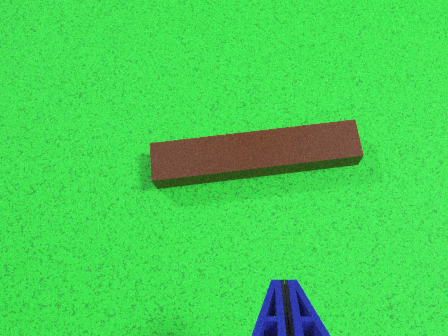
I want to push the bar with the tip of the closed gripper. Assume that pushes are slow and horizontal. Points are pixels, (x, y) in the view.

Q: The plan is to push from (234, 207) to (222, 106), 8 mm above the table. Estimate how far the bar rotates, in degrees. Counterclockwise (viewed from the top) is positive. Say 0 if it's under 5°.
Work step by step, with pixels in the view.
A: In the view, it goes mostly up.
The center of mass is at (256, 154).
The push's line passes left of the center of mass.
Pushing up, left of the center of mass, turns it clockwise.
Answer: -43
